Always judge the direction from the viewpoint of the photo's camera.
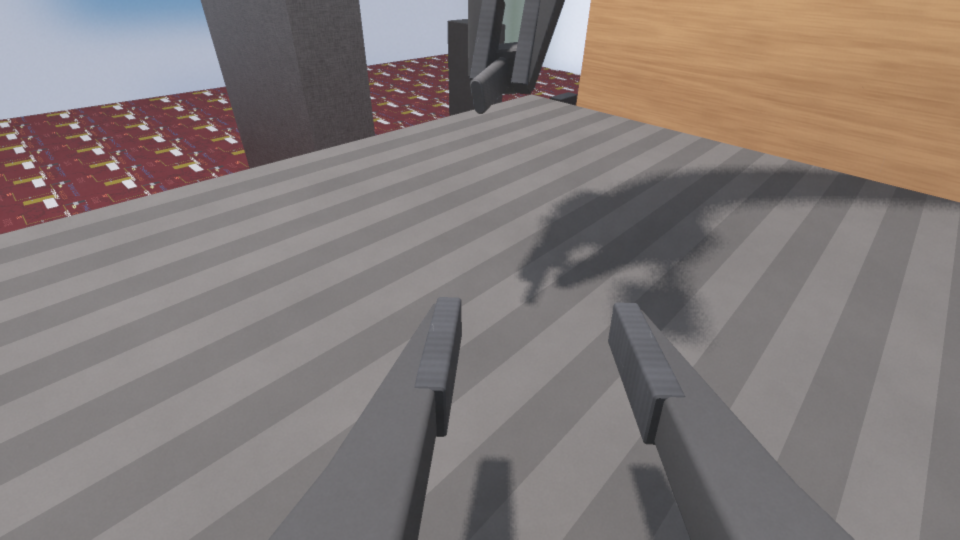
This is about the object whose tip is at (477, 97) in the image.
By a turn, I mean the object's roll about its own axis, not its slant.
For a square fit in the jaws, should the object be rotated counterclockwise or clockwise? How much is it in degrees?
Clockwise, 10°
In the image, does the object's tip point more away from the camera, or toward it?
Toward
